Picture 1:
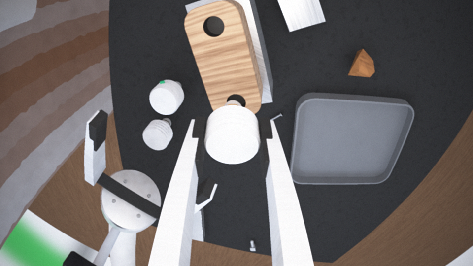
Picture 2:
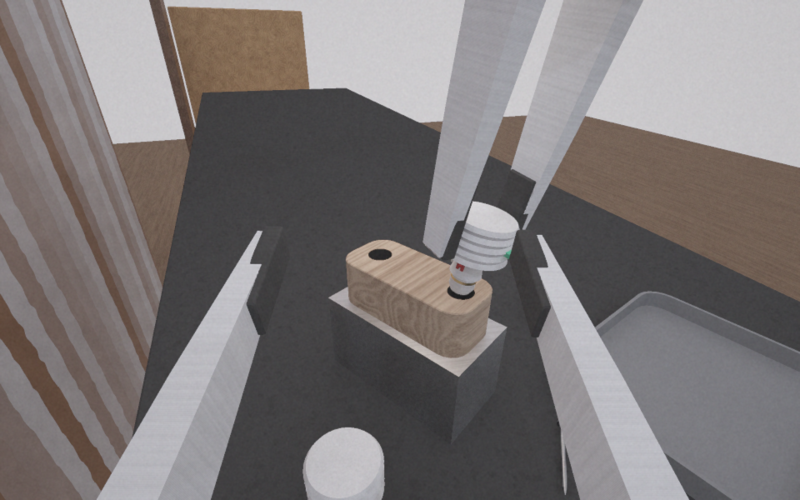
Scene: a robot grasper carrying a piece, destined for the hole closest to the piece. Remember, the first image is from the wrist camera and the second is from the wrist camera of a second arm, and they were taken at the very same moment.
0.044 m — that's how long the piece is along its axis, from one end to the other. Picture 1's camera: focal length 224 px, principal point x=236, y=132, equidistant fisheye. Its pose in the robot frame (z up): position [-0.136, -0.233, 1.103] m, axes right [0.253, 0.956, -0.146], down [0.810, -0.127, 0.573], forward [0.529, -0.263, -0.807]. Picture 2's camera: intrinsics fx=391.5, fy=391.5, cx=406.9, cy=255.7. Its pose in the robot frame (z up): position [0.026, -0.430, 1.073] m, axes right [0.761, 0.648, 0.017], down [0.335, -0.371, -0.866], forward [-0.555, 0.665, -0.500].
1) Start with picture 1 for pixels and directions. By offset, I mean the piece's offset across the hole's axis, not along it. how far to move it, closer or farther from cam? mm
closer, 2 mm
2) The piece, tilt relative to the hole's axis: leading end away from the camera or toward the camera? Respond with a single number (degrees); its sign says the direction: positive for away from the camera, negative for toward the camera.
-4
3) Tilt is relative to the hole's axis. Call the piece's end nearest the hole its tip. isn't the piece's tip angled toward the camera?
yes
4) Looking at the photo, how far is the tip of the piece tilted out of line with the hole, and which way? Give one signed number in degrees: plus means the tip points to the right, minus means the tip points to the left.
-10°
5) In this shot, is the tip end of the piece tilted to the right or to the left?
It's tilted to the left.
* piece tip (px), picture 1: x=232, y=106
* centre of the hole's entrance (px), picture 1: x=236, y=102
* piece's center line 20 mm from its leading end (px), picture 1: x=232, y=122
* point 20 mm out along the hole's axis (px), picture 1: x=231, y=115
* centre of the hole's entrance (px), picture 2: x=460, y=291
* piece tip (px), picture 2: x=459, y=288
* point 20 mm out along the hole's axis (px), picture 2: x=464, y=259
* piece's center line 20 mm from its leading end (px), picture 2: x=470, y=257
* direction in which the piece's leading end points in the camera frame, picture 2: [-0.21, 0.84, 0.50]
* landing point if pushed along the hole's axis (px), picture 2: x=459, y=293
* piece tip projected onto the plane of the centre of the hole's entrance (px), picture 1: x=233, y=103
